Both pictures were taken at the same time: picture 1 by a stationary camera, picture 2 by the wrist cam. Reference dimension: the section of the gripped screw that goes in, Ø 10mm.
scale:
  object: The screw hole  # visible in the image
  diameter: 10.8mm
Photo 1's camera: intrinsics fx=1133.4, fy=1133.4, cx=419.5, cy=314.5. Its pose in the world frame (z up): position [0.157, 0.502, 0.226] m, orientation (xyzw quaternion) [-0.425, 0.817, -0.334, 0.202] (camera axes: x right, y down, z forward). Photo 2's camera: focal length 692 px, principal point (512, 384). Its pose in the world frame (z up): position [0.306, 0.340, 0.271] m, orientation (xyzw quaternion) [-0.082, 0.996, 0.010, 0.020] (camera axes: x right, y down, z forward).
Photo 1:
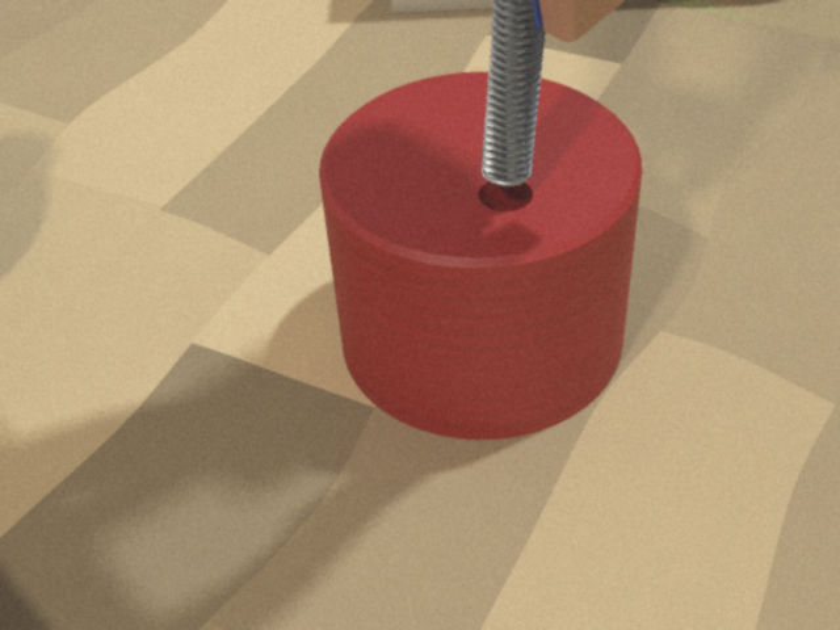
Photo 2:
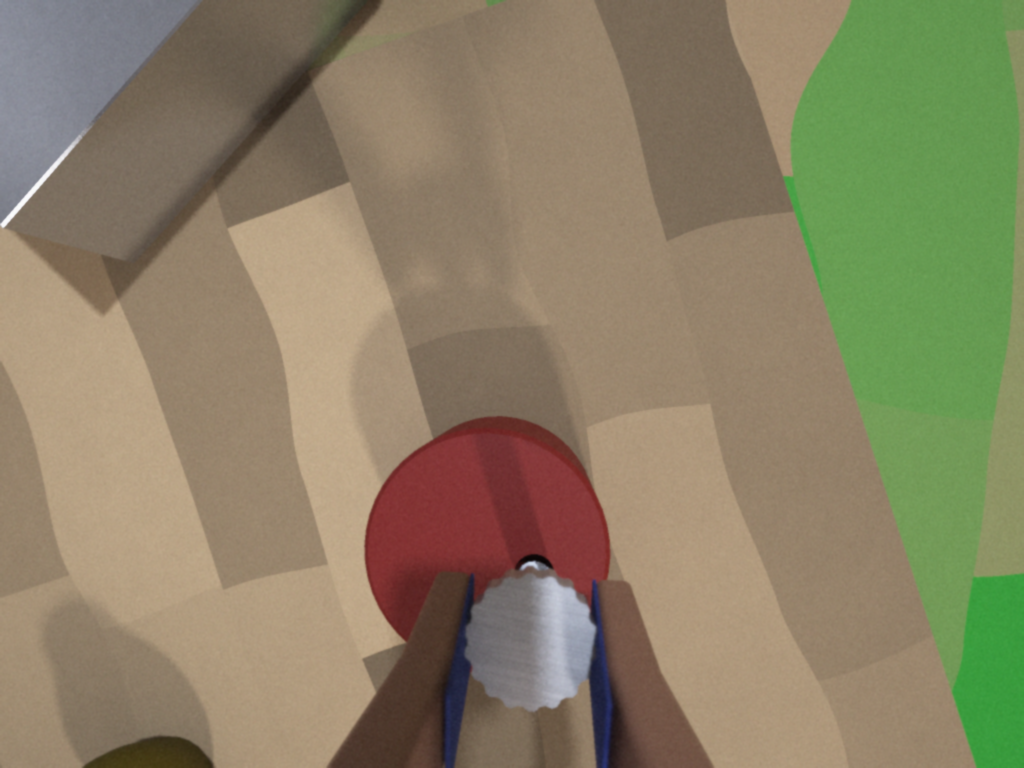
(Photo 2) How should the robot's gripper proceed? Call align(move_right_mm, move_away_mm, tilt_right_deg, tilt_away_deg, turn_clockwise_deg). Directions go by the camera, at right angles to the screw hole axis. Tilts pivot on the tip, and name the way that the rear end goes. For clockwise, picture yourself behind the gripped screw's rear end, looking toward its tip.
align(-0.1, 0.0, 0, 6, 0)
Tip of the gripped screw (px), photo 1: (505, 173)
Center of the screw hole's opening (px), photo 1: (505, 194)
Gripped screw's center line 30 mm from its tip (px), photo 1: (518, 30)
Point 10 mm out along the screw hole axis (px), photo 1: (506, 153)
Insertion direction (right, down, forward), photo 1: [0.05, 0.72, 0.70]
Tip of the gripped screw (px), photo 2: (534, 580)
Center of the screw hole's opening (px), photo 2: (534, 574)
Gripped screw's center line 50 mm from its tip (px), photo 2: (531, 632)
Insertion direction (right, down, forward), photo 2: [0.04, -0.02, 1.00]
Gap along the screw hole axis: 5 mm
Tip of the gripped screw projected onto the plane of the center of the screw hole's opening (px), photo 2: (534, 574)
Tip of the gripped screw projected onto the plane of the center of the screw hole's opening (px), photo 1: (505, 194)
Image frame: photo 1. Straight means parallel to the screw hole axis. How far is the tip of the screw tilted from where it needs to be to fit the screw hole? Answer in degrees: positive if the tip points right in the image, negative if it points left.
-4.0°
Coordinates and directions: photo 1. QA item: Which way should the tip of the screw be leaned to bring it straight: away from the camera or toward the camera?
The tip should be leaned 4.4° away from the camera.
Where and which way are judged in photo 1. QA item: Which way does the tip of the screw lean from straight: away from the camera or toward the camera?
The tip leans 4.4° toward the camera.
